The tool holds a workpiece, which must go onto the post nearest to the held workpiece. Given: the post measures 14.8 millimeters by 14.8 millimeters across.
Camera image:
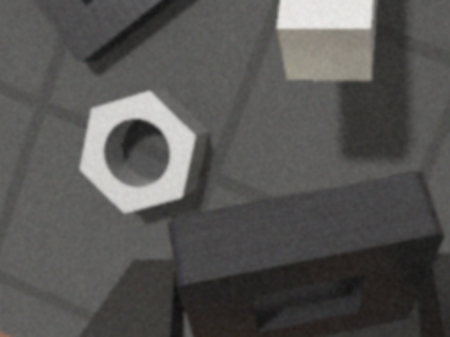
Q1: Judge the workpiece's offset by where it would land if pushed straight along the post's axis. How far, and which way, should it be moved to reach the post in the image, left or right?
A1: 2 mm right

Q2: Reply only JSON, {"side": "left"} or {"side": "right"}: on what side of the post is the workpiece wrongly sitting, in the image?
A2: {"side": "left"}

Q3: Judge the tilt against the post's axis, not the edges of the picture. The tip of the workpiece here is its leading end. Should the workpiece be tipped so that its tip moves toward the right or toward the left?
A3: Its tip should move toward the right.

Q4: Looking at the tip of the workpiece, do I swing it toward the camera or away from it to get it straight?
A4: Toward

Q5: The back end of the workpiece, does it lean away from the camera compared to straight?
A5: No

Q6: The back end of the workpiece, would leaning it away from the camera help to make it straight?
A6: Yes

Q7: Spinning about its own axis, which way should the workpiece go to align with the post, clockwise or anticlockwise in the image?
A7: It should go anticlockwise.

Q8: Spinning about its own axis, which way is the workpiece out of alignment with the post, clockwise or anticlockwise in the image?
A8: It's out clockwise.
